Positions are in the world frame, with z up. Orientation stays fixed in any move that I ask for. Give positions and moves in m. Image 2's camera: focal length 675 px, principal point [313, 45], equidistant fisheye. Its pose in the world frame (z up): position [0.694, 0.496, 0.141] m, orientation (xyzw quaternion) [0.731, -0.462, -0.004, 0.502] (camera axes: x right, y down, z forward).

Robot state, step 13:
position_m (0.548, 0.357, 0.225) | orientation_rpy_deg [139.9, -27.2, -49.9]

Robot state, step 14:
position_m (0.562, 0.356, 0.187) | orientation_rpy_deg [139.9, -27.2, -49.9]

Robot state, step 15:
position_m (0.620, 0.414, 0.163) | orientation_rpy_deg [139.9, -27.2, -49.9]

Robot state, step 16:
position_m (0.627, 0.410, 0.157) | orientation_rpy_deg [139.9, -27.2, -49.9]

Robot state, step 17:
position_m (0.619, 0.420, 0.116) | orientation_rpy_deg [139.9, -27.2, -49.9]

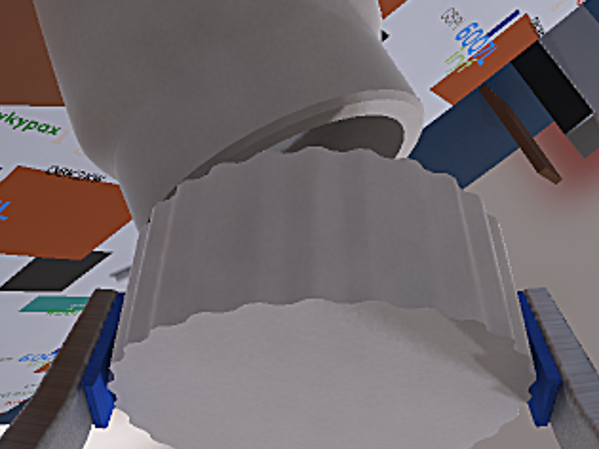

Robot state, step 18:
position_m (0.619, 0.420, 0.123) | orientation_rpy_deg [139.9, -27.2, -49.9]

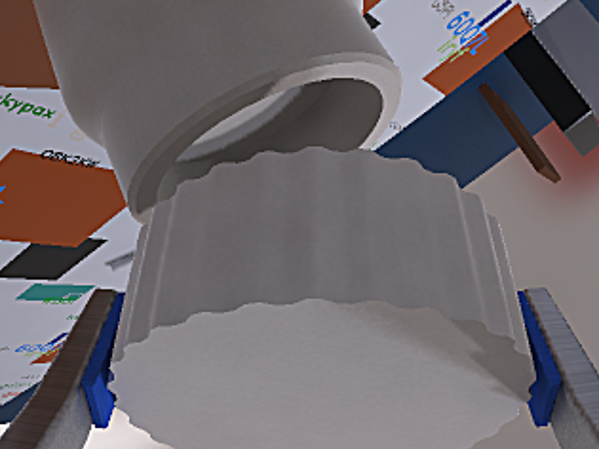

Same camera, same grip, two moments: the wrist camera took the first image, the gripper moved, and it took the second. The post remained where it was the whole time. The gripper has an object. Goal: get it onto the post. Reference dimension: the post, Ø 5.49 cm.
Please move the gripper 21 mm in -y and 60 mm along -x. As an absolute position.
(0.559, 0.399, 0.123)

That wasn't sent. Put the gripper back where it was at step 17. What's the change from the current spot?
(0.000, 0.000, -0.007)

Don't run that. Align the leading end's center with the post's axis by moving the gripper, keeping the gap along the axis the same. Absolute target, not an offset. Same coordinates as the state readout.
(0.618, 0.415, 0.123)

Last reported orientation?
[139.9, -27.2, -49.9]
